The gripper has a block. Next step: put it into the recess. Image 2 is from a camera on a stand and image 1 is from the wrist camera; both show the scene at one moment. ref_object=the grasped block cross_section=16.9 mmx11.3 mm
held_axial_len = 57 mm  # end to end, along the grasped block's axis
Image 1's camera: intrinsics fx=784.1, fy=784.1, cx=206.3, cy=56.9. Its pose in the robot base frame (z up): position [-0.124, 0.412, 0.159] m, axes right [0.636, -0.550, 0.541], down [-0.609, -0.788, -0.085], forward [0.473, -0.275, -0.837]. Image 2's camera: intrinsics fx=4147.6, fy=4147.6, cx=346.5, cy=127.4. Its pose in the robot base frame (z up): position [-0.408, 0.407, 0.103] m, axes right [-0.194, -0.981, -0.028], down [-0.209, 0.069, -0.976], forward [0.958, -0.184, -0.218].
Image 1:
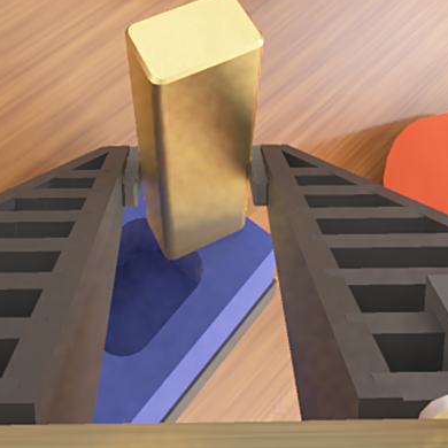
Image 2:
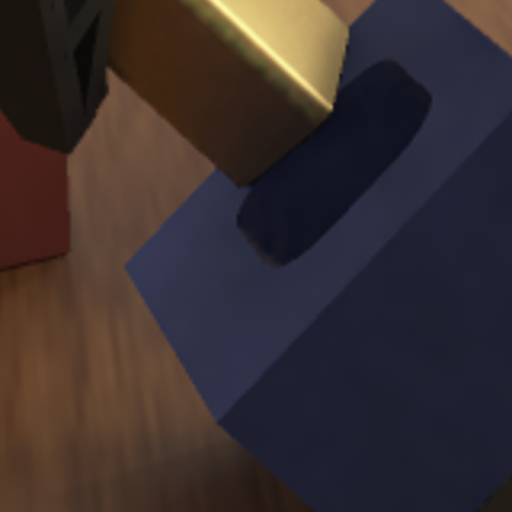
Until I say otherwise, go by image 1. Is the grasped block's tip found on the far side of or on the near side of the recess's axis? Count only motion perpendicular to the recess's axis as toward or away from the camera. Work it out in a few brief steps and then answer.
Image 1: tip at [195, 220], recess at [133, 283]
Image 2: tip at [298, 110], recess at [331, 161]
Let g be the gap along the axis, d the offset away from image 1's camera, and s the offset to the right in image 1
s ≈ 12.5 mm
In image 1 it looks 9.0 mm out along the axis: 0.37 g + 0.92 d - 0.1 s = 9.0
In image 2 it looks 4.9 mm out along the axis: 0.96 g + 0.21 d + 0.2 s = 4.9
Solving: g = 0.1 mm, d = 11.1 mm
Answer: far side
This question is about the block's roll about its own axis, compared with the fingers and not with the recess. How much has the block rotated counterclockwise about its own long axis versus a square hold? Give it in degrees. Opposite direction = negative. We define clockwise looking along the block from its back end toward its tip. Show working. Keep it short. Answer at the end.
Across its tip, its midline runs from [158, 237] to [232, 204]
Square in the fingers, that would run from [154, 221] to [236, 220]
So it's rolled about 25° counterclockwise
Answer: 25
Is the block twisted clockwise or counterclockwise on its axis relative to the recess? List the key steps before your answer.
Across its tip, its midline runs from [158, 237] to [232, 204]
Matched to the recess, that would run from [168, 250] to [221, 192]
So it's rolled about 24° clockwise
Answer: clockwise
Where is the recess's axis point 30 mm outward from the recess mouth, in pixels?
[120, 208]
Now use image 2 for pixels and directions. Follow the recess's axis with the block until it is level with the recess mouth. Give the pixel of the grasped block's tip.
[299, 111]
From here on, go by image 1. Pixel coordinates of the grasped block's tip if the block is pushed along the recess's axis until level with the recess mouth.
[195, 221]
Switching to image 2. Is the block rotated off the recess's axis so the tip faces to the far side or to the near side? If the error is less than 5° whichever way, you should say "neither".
neither
